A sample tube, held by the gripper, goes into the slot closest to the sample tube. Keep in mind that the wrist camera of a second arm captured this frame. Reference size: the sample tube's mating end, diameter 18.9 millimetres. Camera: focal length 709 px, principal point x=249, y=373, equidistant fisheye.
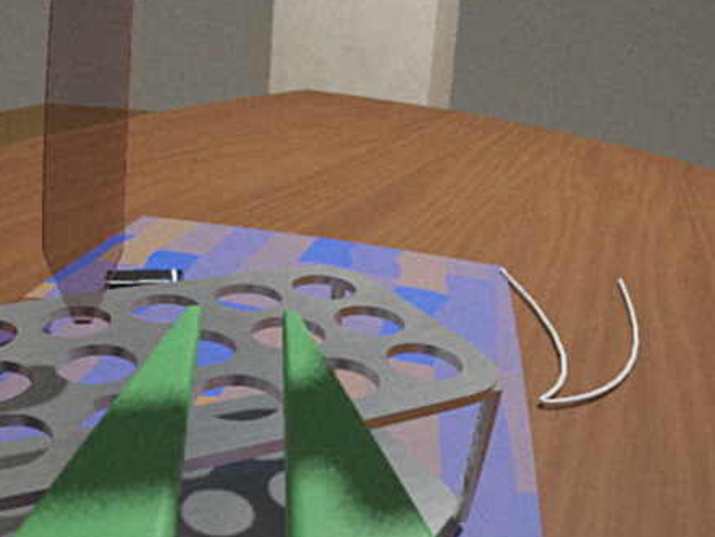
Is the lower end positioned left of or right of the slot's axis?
left

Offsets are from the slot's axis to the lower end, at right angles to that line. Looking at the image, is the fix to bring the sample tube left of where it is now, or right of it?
The fix is to bring it right.

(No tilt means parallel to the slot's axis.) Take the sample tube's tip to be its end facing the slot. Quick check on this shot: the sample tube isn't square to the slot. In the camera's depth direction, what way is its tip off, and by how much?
Toward the camera, 13°

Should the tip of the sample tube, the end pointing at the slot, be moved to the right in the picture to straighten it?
Yes

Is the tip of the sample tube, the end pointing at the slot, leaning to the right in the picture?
No

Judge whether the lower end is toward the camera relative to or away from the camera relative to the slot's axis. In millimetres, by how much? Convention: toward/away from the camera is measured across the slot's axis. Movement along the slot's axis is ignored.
toward, 3 mm

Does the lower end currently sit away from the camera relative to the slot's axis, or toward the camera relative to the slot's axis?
toward

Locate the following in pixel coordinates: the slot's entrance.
x=96, y=363

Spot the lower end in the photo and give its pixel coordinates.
x=82, y=322

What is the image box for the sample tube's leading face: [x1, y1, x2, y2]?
[72, 320, 92, 324]

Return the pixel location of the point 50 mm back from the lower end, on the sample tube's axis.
x=86, y=105

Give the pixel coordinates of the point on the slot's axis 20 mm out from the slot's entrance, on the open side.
x=92, y=287

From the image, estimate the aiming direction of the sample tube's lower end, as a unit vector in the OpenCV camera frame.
[-0.05, 0.96, 0.27]

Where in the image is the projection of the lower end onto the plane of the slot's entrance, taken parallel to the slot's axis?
x=86, y=369
